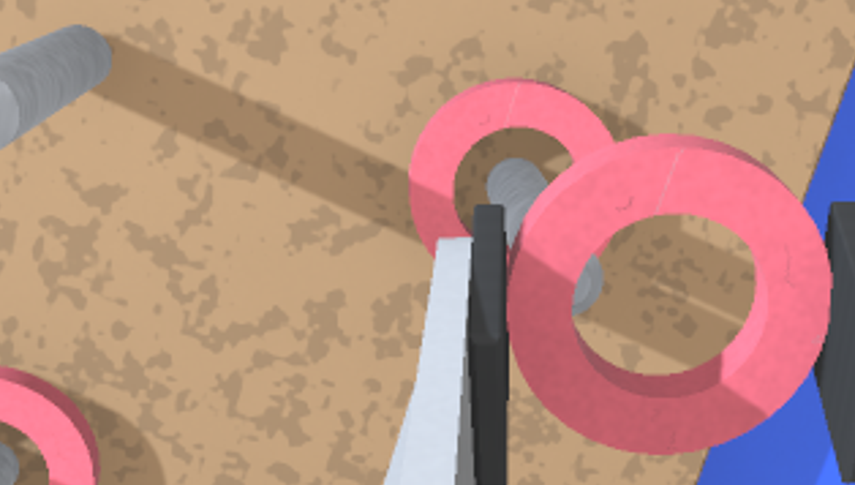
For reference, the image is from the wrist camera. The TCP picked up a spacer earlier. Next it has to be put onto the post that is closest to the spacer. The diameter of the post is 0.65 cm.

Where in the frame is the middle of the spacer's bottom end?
[662, 288]
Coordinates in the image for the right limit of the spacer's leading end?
[817, 285]
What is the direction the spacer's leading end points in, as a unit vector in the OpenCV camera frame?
[-0.07, -0.39, 0.92]
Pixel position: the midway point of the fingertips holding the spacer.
[662, 277]
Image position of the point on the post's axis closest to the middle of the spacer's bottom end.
[588, 322]
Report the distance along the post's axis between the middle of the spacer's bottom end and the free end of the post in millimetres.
11 mm
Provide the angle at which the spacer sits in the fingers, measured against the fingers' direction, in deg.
17°
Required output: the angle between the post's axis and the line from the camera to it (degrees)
18°
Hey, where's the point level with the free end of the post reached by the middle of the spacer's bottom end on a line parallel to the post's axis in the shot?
[634, 252]
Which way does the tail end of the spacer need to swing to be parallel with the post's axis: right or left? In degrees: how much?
Right, 4°
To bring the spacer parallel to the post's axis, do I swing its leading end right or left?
Left
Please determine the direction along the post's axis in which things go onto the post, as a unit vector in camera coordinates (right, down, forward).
[-0.14, -0.32, 0.94]
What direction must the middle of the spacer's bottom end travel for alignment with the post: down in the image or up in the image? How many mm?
Down, 3 mm
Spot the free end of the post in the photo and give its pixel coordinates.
[567, 284]
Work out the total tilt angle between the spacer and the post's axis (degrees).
6°
